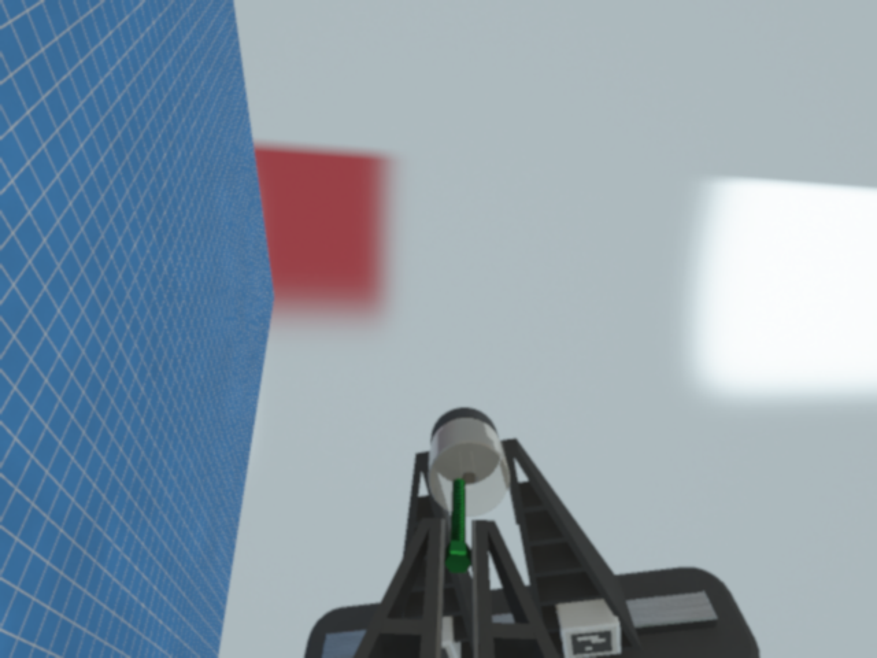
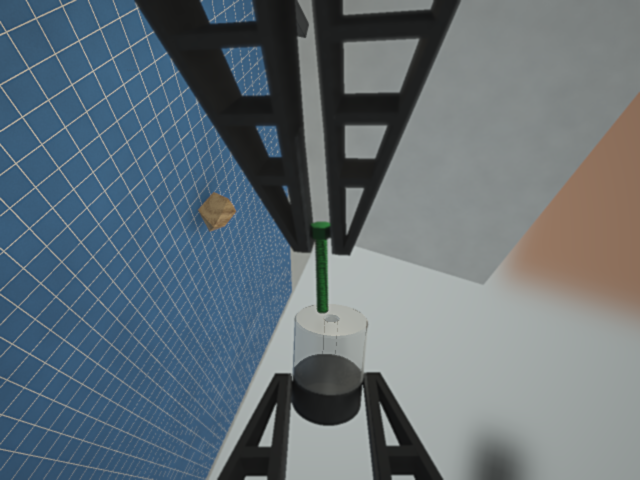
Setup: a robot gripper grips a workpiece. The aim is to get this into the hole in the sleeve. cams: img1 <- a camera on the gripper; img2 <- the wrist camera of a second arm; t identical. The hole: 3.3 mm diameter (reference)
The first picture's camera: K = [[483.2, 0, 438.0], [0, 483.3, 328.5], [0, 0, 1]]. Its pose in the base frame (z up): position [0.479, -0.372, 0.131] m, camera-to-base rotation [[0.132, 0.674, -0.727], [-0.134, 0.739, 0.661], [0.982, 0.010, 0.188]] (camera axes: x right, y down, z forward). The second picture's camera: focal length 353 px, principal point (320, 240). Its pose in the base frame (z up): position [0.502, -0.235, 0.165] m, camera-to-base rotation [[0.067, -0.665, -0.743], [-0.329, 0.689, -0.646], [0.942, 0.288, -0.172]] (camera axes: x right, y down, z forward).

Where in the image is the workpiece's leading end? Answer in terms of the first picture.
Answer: (458, 483)
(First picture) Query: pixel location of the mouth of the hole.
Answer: (469, 480)
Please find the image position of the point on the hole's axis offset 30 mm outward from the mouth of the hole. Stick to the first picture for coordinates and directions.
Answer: (479, 568)
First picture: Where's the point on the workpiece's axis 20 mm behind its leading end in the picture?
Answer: (458, 552)
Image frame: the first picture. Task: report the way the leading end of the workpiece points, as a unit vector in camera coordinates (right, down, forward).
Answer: [0.05, -0.32, 0.95]
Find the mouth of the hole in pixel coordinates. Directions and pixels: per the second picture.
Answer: (331, 318)
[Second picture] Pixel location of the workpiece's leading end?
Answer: (322, 310)
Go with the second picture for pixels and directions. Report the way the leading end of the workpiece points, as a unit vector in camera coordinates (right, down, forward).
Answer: [0.02, 0.93, 0.38]
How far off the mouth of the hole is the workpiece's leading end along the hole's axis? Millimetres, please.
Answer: 1.7 mm
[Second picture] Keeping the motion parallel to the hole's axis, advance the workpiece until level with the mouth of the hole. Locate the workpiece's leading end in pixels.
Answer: (322, 316)
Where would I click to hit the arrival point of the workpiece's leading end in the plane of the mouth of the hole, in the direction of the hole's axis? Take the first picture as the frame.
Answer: (458, 479)
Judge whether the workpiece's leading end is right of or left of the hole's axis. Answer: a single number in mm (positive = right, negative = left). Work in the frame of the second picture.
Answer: -2.3
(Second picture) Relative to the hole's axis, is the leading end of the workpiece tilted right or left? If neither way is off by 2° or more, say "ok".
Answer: right
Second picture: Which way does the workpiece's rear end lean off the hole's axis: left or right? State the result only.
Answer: left
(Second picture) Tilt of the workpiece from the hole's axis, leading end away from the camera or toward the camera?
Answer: away
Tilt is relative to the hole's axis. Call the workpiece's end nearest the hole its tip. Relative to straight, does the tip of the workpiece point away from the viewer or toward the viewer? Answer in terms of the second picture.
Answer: away
